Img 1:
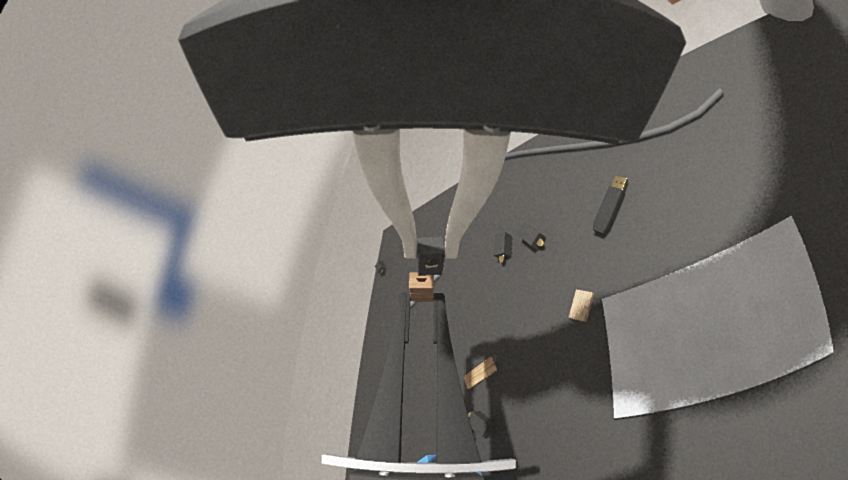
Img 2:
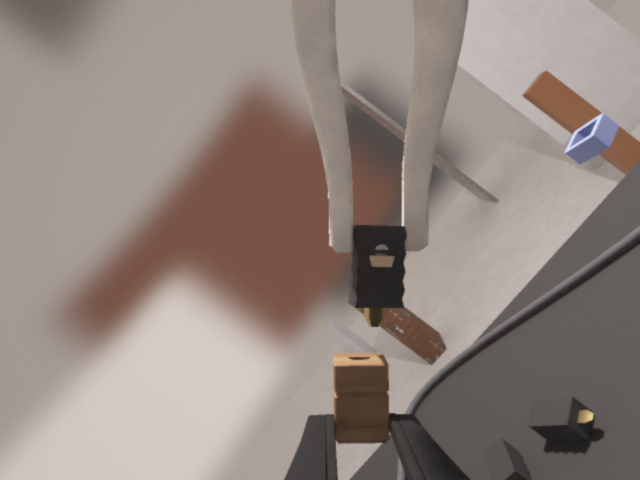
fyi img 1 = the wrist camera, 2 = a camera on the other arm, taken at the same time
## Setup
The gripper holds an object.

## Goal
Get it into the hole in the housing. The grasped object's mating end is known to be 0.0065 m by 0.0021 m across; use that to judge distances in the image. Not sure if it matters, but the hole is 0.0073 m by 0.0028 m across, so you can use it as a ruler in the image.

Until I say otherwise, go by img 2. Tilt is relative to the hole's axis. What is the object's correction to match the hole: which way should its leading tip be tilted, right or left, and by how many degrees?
Right, 3 degrees
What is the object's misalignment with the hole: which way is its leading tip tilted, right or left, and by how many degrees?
Left, 3 degrees
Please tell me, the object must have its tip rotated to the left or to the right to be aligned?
To the right.
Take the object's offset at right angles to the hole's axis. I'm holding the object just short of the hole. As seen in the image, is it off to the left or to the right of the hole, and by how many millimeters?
To the right, 4.7 mm
